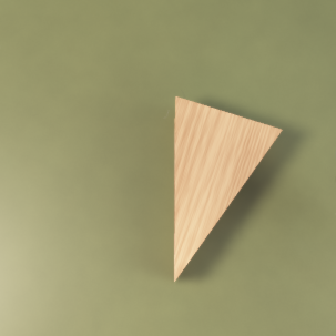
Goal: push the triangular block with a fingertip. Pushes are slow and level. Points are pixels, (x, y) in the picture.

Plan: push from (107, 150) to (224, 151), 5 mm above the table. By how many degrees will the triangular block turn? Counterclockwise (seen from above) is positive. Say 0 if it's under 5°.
-47
